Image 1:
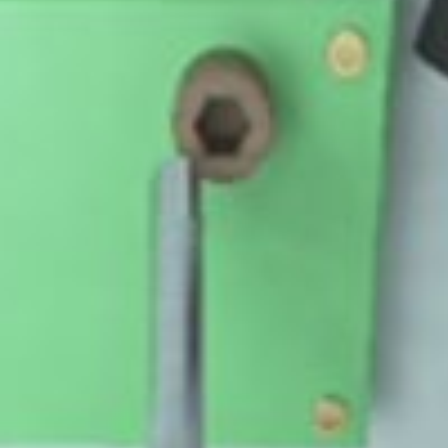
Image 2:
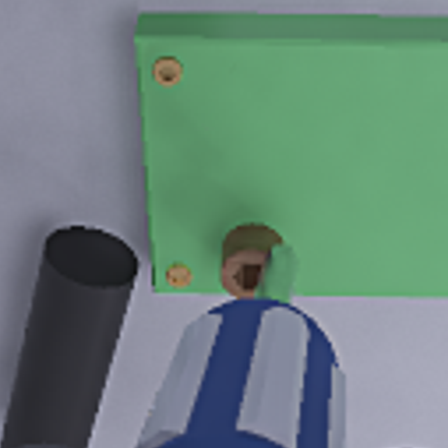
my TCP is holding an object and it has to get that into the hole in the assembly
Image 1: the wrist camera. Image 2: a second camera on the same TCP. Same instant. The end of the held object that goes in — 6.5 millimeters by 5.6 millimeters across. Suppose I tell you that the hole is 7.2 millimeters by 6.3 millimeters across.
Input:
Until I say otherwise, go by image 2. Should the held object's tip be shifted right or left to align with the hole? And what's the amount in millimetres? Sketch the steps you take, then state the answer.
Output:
Tip at (281, 259), hole at (252, 277)
Gap along the axis ≈ 1.1 mm
Pushed straight in, it lands at (281, 256)
Its miss has a component of 29.0 px right
Scale that way ≈ 5.35 px/mm
Offset = 29.0 / 5.35 = 5.4 mm
So: 5.4 mm left
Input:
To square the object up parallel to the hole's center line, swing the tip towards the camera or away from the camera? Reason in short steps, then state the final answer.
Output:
If it were straight, the object would be seen about 36° from end-on
It's seen about 13° from end-on
Its tail end leans 36 - 13 = 23° towards the camera, so its tip points away from the camera
So: towards
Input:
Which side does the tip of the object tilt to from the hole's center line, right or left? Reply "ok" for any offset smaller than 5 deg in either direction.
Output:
ok
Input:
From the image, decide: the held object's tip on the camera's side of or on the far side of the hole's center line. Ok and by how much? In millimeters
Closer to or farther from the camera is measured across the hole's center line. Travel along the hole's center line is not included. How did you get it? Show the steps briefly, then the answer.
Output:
Image 2: tip at (281, 259), hole at (252, 277)
Image 1: tip at (175, 176), hole at (222, 127)
Let g be the gap along the axis, d the offset away from image 2's camera, and s the offset to the right in image 2
s ≈ 5.4 mm
In image 2 it looks -3.6 mm out along the axis: 0.59 g + 0.8 d - 0.01 s = -3.6
In image 1 it looks 5.6 mm out along the axis: 0.26 g - 0.96 d + 0.06 s = 5.6
Solving: g = 1.1 mm, d = -5.2 mm
So: 5.2 mm to the camera's side
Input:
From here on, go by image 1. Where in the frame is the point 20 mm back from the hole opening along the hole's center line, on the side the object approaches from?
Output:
(217, 183)
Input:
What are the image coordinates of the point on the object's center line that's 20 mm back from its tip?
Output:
(175, 302)
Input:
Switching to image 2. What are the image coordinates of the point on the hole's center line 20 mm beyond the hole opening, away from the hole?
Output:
(248, 344)
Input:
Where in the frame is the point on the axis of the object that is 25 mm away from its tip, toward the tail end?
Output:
(274, 293)
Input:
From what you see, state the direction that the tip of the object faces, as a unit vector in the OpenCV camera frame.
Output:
[0.05, -0.41, 0.91]
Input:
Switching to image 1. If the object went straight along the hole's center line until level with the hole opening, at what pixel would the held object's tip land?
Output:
(175, 173)
